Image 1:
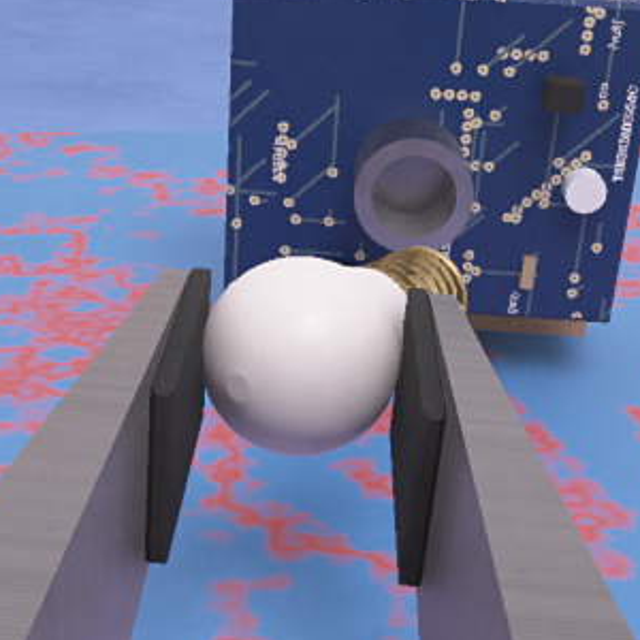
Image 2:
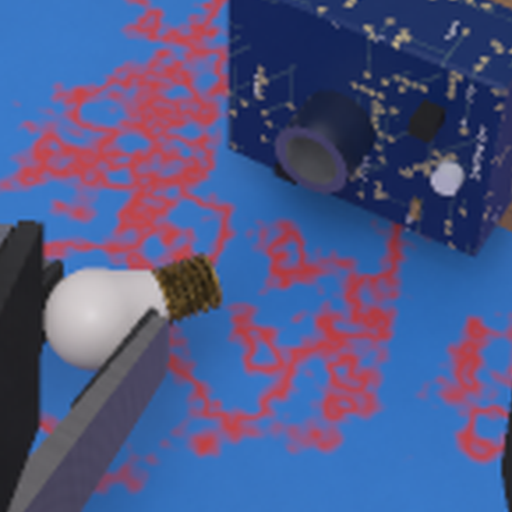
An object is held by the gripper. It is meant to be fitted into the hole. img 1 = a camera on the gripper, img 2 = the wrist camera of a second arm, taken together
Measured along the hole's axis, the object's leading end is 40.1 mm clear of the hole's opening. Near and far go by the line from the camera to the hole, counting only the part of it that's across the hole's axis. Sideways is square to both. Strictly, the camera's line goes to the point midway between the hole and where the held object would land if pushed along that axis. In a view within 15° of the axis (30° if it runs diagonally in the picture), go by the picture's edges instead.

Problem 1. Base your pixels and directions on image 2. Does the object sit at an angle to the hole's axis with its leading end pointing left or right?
Right
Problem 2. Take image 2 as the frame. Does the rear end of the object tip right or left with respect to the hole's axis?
Left
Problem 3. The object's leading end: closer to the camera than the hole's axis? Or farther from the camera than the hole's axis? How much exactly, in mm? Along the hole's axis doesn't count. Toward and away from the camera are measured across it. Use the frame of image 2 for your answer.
Closer, 0.4 mm
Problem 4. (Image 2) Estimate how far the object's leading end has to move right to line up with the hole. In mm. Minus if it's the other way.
0.9
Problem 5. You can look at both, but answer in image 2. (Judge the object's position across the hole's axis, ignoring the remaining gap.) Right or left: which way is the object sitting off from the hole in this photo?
left
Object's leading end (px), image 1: x=425, y=293
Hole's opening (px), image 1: x=413, y=197
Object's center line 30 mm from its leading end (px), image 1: x=269, y=372
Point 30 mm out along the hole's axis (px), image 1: x=425, y=269
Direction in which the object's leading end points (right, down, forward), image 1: [0.58, -0.29, 0.76]
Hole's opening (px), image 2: x=310, y=160
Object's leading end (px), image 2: x=211, y=279
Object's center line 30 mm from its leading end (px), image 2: x=71, y=328
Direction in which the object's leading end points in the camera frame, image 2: [0.89, -0.32, 0.31]
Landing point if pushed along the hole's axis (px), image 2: x=308, y=156
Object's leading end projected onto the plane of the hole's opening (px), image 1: x=410, y=192
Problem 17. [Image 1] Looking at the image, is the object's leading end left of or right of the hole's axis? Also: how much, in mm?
Left, 0.4 mm
